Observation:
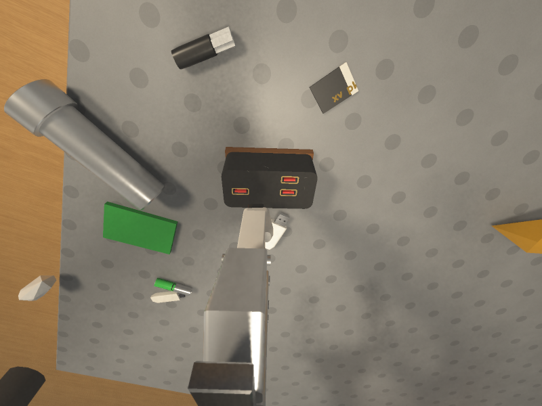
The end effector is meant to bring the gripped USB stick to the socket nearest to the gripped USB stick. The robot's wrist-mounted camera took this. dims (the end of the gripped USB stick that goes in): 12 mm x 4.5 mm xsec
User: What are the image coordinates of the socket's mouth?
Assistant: (240, 191)
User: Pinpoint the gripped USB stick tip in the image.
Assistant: (255, 206)
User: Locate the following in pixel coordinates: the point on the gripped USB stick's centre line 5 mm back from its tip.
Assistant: (255, 209)
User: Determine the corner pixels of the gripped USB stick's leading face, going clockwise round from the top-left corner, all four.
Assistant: (247, 204), (263, 203), (263, 208), (248, 209)
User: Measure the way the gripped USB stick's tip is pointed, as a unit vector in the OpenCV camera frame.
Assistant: [-0.10, -0.42, 0.90]
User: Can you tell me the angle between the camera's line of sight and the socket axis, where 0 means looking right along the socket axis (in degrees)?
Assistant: 37°
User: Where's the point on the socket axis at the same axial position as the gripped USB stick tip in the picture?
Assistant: (238, 206)
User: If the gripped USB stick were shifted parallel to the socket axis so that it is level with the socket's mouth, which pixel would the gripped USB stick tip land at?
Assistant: (256, 191)
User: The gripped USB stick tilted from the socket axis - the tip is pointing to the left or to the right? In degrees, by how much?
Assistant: Unclear from this view: probably between 12° left and 16° right. A closer look or another angle would help.
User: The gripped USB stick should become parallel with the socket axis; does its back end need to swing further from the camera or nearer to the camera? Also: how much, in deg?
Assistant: Hard to tell from this view: probably between 7° nearer and 21° further. I'd look again from closer, or from another side.
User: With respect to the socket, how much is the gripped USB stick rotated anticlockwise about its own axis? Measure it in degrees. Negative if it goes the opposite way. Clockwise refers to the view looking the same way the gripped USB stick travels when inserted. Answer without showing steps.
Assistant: 1
